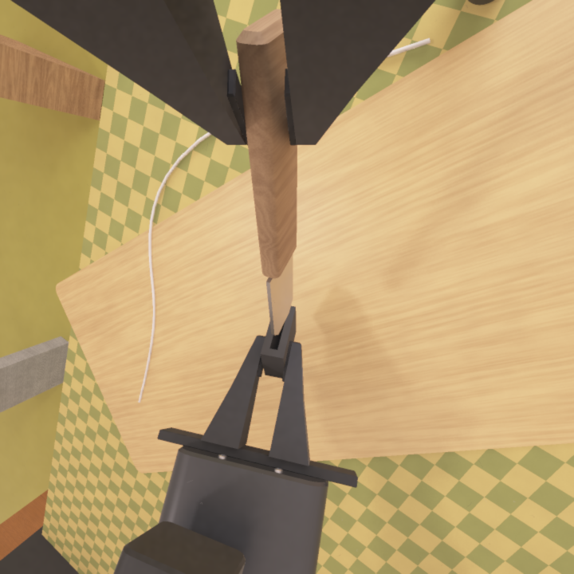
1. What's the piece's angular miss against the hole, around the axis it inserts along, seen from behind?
10.1 degrees clockwise
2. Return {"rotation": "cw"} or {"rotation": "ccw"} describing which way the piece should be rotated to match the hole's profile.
{"rotation": "ccw"}
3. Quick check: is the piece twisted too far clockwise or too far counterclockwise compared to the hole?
clockwise
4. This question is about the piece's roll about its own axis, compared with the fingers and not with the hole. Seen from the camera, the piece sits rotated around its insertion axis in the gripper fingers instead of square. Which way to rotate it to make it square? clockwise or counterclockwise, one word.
counterclockwise
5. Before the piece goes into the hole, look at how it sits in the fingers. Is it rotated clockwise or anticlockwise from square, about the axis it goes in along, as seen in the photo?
It's rotated clockwise from square.
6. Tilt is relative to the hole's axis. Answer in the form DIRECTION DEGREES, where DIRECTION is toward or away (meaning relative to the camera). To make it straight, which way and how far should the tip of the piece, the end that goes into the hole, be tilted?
away 2.0
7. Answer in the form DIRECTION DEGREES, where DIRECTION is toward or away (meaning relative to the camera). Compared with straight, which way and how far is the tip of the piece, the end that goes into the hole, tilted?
toward 2.0
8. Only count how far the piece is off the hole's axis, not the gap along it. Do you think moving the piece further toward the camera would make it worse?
Yes
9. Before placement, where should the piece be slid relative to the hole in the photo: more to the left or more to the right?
It should be slid more to the left.
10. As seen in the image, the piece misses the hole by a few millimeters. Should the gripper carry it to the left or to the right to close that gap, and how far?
To the left, 2.8 mm
